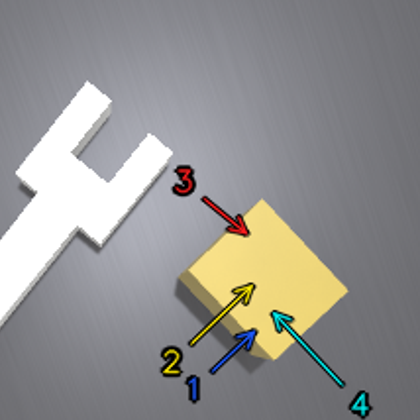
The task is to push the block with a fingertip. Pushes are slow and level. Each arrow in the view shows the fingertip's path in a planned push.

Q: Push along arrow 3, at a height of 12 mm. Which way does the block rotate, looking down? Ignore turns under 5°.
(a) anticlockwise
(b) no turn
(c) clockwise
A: c
